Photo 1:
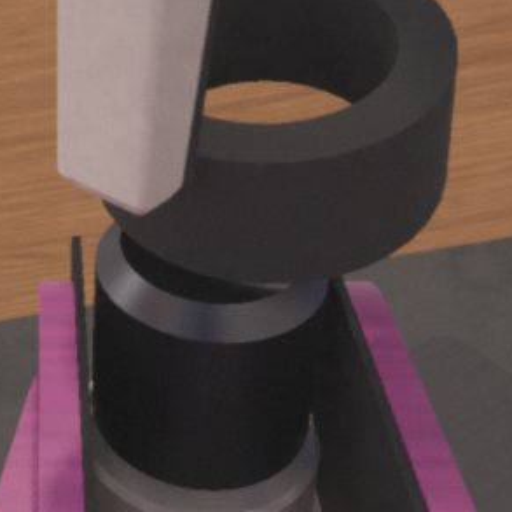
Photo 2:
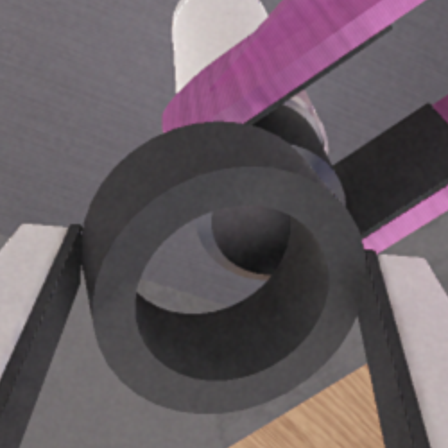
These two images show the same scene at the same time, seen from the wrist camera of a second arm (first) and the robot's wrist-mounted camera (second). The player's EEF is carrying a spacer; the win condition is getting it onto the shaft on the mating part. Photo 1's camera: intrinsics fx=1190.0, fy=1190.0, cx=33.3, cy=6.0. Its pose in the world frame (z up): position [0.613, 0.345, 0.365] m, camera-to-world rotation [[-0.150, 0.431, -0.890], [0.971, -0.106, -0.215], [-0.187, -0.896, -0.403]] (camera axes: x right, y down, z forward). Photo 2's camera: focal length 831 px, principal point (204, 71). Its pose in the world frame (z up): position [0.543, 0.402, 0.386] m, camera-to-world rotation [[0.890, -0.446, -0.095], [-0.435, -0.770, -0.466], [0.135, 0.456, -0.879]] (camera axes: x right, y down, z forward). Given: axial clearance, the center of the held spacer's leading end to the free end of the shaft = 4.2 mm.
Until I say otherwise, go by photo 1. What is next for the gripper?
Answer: Swing the spacer's rear end 5° right and 9° to the far side, pivoting on its leading end. Shift the spacer 4 mm left and 8 mm to the near side. Then push it straight on.
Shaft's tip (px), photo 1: (211, 243)
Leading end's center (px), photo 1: (264, 156)
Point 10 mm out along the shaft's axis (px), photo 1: (220, 140)
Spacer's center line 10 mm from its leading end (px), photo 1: (263, 63)
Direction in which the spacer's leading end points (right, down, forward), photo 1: [0.12, 0.82, 0.55]
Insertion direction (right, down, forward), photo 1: [0.00, 0.90, 0.44]
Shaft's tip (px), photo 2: (272, 221)
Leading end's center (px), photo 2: (206, 236)
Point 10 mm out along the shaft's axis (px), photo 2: (284, 263)
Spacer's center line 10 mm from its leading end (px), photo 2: (228, 283)
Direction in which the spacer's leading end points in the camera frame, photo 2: [-0.23, -0.31, 0.92]
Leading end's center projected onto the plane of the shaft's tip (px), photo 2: (204, 220)
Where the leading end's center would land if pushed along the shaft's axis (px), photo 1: (260, 197)
